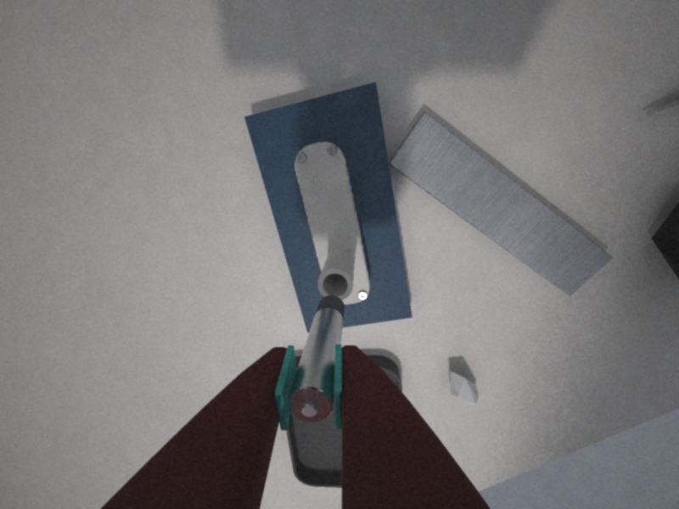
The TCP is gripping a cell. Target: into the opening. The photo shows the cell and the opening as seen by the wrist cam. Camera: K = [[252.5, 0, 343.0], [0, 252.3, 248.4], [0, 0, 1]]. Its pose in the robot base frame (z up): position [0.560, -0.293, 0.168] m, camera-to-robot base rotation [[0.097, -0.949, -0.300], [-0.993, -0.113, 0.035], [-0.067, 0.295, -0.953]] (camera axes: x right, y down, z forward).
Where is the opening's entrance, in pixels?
[335, 285]
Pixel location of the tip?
[331, 306]
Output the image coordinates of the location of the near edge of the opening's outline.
[337, 273]
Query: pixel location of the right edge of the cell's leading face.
[344, 309]
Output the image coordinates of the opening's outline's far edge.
[332, 296]
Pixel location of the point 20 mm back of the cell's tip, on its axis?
[324, 339]
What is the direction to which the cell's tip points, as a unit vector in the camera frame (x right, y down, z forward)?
[0.07, -0.29, 0.95]
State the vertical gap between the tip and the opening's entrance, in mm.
19.9
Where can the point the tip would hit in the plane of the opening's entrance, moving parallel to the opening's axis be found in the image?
[336, 284]
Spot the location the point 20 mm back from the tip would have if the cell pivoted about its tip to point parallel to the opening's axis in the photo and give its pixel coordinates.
[324, 339]
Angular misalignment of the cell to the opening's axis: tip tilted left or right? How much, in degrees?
0°
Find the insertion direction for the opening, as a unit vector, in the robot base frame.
[0.00, 0.00, -1.00]
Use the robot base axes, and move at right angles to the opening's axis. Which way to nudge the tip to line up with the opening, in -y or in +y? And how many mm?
0.5 mm +y
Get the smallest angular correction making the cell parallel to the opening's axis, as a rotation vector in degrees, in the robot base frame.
[0, 0, 0]
